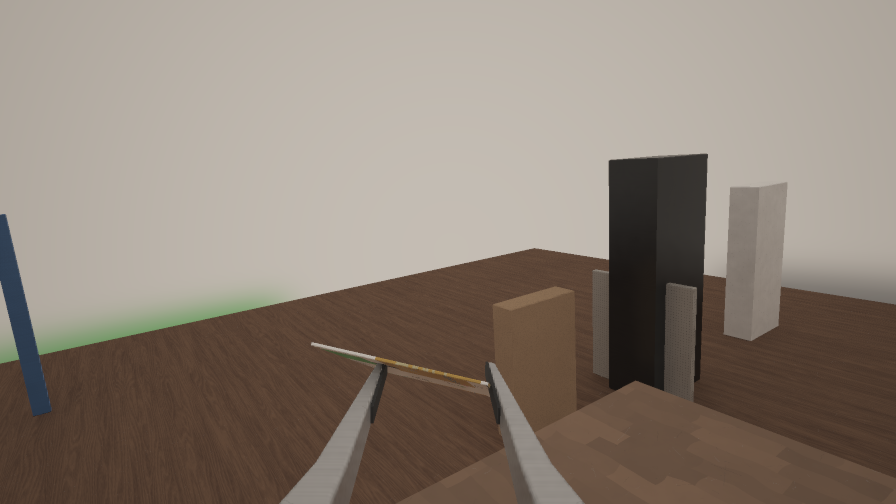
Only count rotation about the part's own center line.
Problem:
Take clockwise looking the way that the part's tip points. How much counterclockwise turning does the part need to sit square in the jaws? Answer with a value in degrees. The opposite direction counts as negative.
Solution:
+13
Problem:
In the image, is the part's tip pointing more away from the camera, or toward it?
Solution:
away
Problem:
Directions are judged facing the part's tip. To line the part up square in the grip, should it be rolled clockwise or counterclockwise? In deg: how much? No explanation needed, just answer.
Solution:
13° clockwise
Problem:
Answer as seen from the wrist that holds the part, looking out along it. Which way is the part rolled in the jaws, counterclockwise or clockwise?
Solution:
clockwise
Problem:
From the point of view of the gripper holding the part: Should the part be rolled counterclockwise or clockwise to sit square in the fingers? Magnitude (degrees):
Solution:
13° counterclockwise
